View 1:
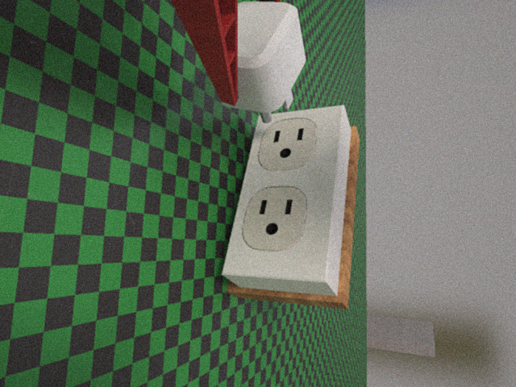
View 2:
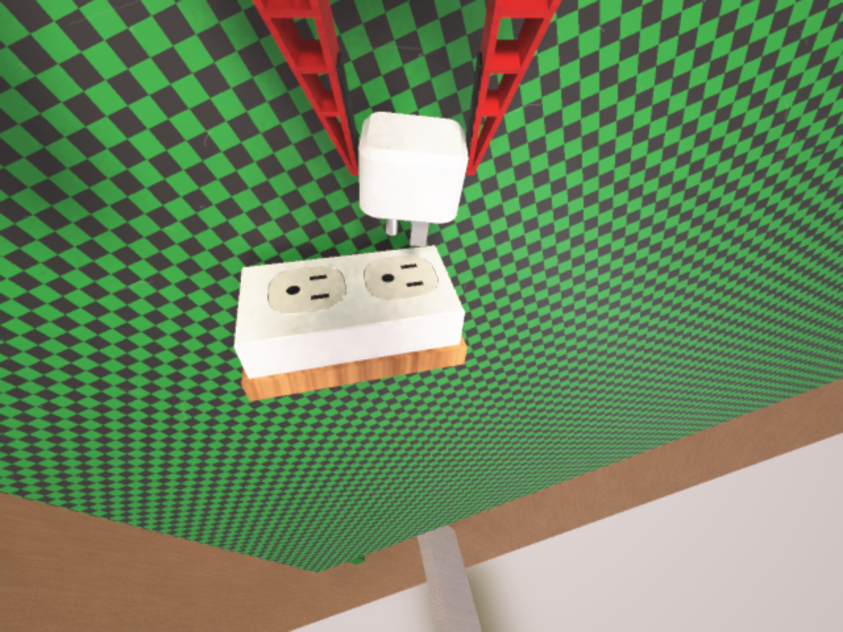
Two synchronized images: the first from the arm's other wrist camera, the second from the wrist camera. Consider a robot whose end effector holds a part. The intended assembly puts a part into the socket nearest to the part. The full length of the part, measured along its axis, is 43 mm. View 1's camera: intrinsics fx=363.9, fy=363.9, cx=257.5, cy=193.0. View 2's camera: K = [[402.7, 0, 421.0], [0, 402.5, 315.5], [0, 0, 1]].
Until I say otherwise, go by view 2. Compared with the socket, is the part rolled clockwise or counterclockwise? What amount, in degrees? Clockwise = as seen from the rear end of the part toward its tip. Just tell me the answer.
clockwise, 14°
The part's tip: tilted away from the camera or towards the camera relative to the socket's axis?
away
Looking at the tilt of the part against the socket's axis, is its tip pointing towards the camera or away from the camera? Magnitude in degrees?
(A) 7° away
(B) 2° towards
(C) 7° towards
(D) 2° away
A
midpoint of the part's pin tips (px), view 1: (272, 110)
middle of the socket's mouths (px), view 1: (287, 143)
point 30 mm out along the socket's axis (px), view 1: (266, 103)
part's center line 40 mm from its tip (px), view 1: (249, 35)
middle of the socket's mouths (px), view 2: (400, 276)
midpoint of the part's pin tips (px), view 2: (405, 233)
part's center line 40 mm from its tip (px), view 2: (414, 142)
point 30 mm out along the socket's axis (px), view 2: (400, 218)
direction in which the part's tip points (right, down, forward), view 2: [-0.10, 0.61, 0.79]
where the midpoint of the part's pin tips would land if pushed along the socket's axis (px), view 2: (405, 275)
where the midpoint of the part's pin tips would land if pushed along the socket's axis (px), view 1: (287, 140)
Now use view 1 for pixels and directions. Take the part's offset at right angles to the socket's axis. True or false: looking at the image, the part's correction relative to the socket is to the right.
False
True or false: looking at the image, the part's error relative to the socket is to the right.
True
